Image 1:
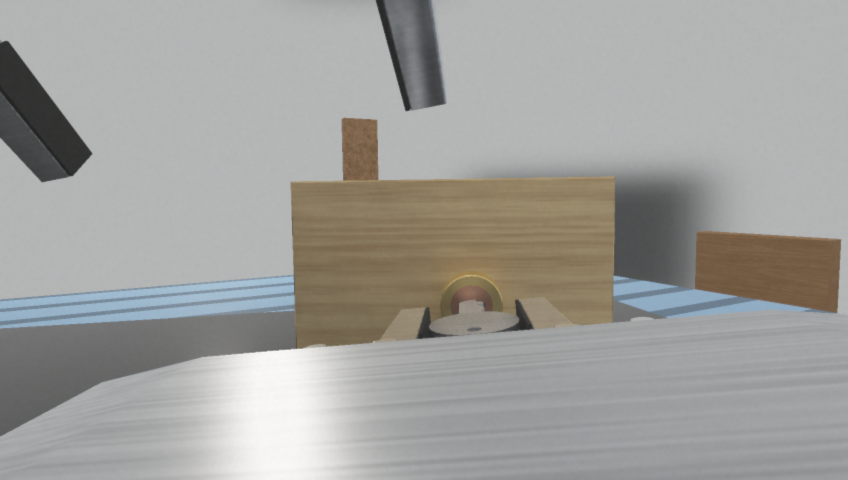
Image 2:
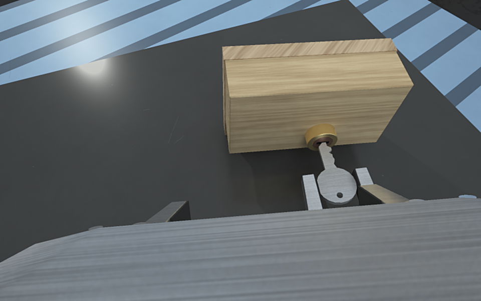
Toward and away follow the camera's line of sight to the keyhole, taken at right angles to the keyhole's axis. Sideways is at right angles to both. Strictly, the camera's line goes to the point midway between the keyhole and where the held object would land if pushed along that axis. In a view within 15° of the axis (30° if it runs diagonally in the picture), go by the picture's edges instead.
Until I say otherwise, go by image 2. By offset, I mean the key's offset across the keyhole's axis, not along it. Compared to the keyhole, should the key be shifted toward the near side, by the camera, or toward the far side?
Toward the far side, 1 mm.
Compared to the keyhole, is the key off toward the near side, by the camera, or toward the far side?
Toward the near side, 1 mm.
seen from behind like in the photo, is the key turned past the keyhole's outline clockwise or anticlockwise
anticlockwise
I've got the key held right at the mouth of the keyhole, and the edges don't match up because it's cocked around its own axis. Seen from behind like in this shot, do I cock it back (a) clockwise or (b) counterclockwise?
a
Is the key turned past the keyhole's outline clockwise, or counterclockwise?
counterclockwise
